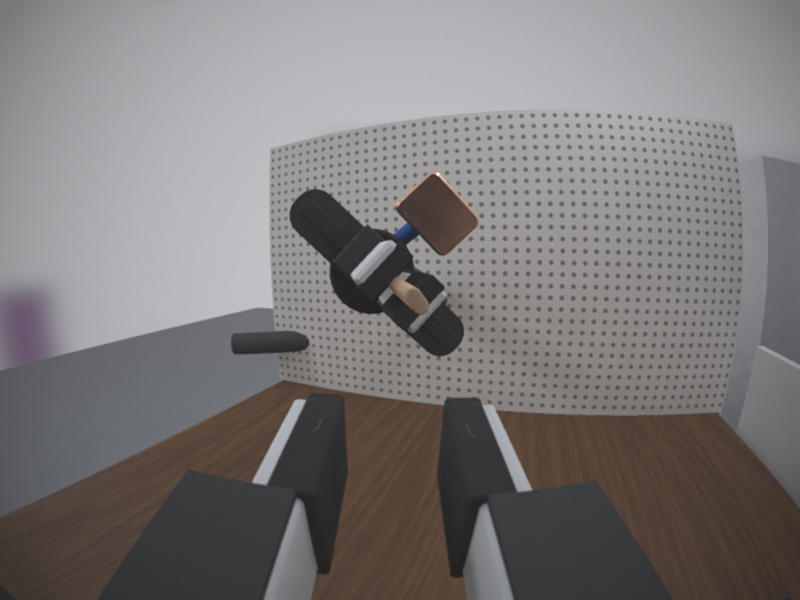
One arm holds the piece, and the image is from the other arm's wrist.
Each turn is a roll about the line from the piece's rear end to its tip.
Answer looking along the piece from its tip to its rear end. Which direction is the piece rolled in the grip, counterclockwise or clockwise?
Clockwise
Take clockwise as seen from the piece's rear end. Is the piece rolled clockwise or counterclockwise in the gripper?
Counterclockwise
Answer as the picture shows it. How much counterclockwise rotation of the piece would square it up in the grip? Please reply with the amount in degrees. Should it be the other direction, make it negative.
11
